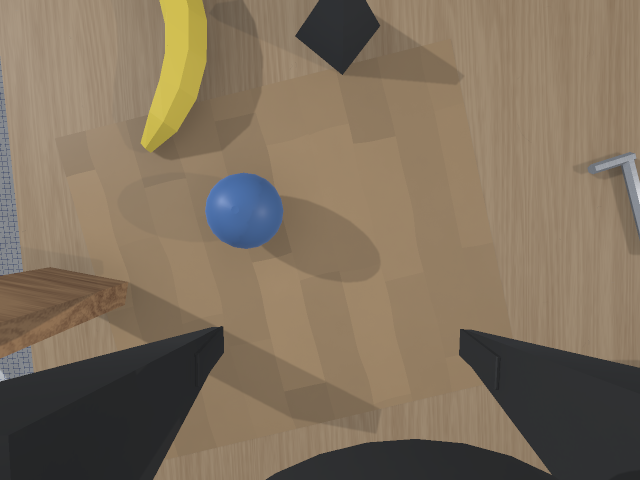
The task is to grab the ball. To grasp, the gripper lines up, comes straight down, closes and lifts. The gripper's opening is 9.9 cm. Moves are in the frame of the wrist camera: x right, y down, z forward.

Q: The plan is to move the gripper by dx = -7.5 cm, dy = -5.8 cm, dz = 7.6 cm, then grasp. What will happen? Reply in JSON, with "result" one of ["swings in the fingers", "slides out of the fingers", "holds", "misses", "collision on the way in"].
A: {"result": "slides out of the fingers"}

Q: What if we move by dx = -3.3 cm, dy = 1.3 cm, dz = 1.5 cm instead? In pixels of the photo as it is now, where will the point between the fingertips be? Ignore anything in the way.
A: (269, 357)

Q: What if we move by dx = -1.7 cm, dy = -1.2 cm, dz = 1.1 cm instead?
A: (303, 306)
